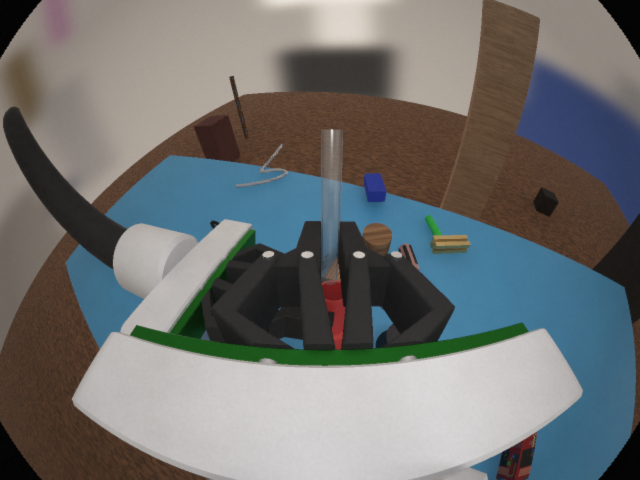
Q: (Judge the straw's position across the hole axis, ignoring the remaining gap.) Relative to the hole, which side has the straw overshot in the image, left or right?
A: Left

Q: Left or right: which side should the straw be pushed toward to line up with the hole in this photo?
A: right
